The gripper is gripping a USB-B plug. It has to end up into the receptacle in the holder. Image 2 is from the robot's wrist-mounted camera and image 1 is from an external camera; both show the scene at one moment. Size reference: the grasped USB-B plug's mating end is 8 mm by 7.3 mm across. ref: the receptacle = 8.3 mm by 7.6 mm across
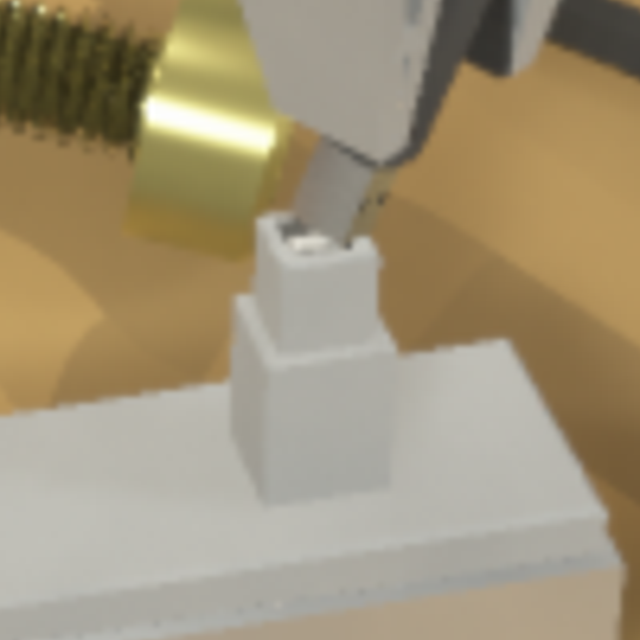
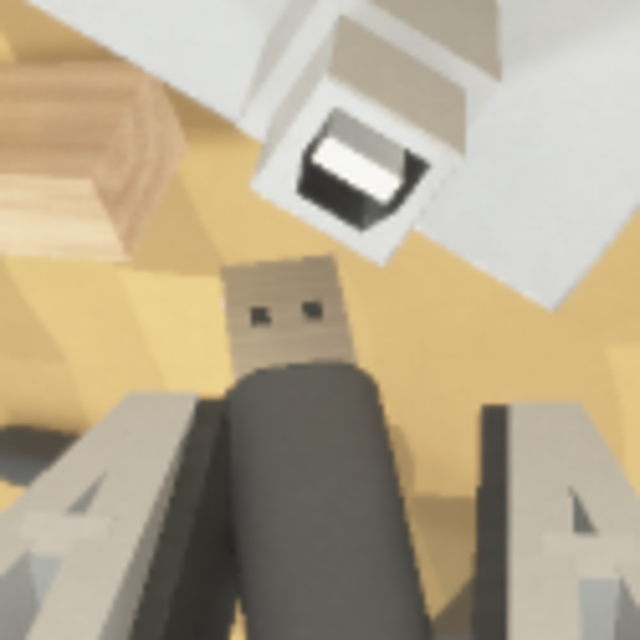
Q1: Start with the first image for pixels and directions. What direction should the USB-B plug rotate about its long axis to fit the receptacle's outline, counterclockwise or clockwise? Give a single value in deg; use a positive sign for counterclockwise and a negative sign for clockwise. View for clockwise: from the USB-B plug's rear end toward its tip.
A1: -33.6
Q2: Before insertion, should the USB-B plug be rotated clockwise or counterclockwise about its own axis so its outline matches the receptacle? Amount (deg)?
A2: clockwise, 33.6 degrees
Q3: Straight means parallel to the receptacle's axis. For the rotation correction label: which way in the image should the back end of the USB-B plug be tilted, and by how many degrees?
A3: Left, 17.6°
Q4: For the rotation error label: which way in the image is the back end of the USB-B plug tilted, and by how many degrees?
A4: Right, 17.6°
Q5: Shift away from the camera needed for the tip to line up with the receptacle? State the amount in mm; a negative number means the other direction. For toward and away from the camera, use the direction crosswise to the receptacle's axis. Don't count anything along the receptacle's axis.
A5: 8
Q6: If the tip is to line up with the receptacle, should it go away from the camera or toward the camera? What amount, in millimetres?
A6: away, 8 mm
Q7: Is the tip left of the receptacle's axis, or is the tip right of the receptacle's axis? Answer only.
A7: right
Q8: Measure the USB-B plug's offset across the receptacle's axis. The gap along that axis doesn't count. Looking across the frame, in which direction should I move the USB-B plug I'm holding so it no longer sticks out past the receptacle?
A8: To the left.
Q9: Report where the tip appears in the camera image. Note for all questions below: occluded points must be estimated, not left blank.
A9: [332, 223]
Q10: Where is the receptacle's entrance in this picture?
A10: [317, 234]
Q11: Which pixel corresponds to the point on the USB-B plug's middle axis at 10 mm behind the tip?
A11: [361, 154]
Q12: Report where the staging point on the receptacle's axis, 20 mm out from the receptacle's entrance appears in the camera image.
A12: [322, 92]
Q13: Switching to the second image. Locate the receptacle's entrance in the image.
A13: [356, 174]
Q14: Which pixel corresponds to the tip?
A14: [279, 296]
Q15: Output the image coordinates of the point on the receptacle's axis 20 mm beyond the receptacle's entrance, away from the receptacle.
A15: [333, 314]
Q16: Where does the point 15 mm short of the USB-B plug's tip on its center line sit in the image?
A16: [305, 453]
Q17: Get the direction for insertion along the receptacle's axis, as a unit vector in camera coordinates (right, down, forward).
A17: [0.12, -0.46, 0.88]
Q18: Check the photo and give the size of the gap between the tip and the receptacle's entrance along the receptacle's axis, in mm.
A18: 7 mm
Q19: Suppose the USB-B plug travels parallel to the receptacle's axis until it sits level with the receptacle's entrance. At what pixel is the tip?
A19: [290, 249]
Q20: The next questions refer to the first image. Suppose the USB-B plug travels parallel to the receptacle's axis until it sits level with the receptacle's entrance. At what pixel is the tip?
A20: [330, 273]
